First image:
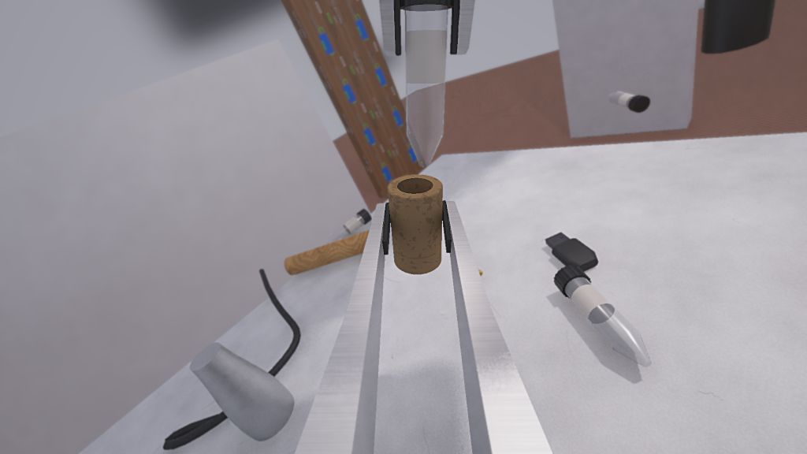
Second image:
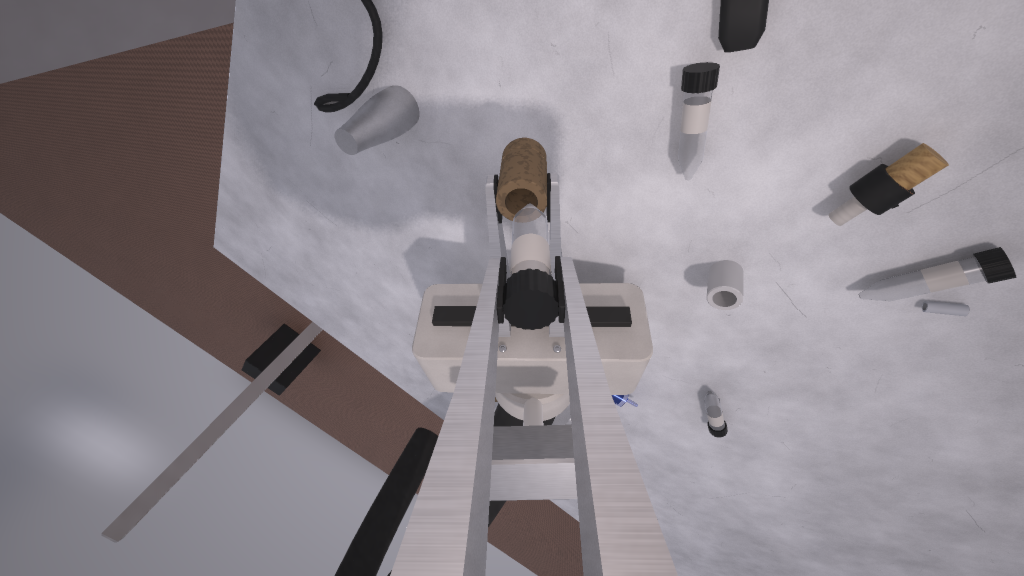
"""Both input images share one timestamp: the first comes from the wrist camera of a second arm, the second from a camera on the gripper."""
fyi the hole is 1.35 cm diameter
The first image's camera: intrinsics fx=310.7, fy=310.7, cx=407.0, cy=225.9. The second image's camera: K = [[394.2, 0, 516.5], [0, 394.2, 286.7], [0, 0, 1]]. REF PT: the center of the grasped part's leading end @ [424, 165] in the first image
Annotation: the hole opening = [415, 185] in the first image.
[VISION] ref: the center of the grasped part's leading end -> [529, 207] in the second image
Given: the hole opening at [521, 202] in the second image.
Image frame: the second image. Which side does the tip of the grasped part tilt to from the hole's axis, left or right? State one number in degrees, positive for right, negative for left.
-1

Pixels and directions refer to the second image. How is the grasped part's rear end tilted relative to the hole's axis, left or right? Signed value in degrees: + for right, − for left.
1

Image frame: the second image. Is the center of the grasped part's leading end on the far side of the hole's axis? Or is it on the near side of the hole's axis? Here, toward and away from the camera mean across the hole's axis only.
near side

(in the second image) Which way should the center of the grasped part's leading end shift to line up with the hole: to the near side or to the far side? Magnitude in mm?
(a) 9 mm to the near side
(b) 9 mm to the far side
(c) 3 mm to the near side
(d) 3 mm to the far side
d

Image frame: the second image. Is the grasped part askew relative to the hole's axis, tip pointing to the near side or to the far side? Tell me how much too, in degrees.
5 degrees to the far side

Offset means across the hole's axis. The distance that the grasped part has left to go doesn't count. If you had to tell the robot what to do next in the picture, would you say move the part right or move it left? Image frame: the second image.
I'd say move it left.

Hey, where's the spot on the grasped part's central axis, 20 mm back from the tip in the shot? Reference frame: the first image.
[425, 108]

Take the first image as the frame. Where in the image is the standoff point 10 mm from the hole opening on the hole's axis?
[414, 160]

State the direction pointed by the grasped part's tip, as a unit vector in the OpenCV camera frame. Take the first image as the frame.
[0.01, 0.88, 0.47]

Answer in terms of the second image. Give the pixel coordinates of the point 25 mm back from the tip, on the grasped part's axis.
[530, 244]

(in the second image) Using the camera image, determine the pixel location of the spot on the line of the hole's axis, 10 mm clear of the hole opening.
[520, 217]

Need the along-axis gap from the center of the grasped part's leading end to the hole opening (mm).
7

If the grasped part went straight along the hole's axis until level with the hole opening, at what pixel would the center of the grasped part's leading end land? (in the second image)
[530, 197]

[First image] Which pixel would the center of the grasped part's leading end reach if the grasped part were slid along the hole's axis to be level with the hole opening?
[424, 182]

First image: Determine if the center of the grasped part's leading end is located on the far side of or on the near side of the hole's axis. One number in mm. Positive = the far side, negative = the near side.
2

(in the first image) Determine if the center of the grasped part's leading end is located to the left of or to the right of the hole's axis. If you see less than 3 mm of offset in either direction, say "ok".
right

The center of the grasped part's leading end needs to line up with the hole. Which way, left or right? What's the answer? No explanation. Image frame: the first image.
left

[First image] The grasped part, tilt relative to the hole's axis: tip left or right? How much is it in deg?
2 degrees left

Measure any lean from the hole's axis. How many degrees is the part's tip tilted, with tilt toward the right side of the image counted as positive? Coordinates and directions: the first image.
-2°
